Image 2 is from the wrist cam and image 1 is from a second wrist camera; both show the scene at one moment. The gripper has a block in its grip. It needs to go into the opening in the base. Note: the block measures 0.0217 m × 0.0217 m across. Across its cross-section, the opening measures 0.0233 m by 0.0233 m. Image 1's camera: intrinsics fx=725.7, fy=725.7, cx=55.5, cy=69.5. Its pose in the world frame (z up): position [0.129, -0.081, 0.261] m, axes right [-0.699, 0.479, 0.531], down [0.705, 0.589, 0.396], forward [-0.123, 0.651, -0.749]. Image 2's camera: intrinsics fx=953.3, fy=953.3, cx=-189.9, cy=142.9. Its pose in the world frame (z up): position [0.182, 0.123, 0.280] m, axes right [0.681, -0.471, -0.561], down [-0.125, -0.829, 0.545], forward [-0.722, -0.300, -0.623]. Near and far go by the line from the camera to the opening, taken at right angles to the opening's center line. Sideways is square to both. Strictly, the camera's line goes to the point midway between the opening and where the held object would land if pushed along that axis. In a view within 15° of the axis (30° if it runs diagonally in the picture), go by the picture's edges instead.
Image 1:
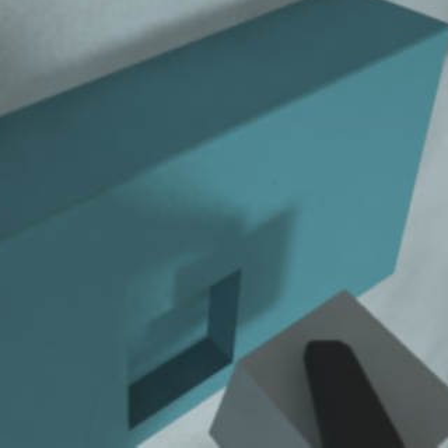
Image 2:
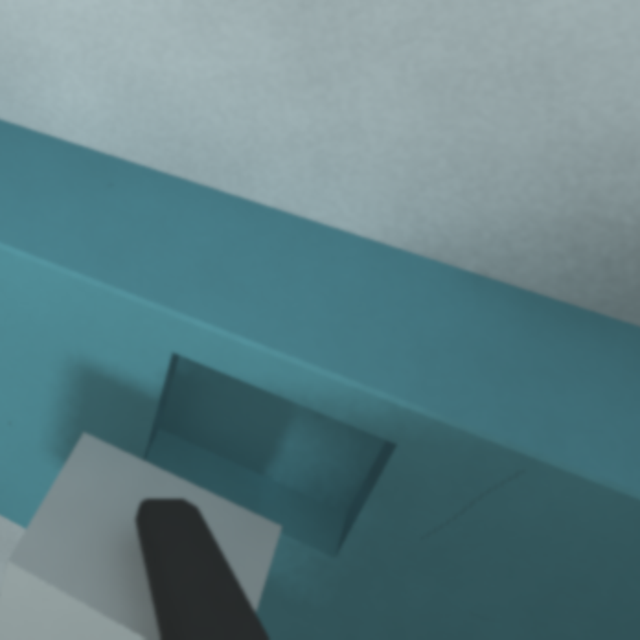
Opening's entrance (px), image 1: (184, 349)
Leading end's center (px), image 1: (275, 362)
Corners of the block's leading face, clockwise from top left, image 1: (237, 360), (344, 288), (305, 363), (208, 432)
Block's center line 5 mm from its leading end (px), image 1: (300, 389)
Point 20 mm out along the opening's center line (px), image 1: (277, 445)
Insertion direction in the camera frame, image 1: [-0.53, -0.40, 0.75]
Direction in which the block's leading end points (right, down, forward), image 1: [-0.54, -0.56, 0.63]
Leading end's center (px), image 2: (156, 542)
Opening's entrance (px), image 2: (254, 456)
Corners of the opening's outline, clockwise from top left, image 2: (172, 352), (397, 444), (334, 558), (141, 466)
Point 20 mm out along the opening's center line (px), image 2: (203, 600)
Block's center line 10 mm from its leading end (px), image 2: (128, 605)
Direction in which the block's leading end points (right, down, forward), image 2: [0.57, -0.38, 0.73]
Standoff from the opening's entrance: 12.8 mm
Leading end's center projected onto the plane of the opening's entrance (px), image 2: (190, 459)
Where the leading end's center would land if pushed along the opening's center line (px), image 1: (215, 307)
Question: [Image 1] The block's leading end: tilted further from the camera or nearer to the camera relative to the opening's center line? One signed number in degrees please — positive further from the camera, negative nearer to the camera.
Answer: -10.0
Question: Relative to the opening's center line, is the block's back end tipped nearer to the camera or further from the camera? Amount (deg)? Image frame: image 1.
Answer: Further, 10.0°
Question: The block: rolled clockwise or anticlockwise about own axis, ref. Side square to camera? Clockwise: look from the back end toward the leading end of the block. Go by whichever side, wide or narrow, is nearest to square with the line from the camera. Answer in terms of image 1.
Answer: Clockwise
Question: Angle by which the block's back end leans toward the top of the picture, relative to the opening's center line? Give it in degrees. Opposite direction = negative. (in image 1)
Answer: -5.6
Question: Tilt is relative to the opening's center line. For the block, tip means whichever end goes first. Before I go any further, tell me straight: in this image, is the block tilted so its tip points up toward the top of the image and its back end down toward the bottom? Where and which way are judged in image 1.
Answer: Yes
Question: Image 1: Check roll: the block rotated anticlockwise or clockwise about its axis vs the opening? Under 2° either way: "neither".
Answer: neither
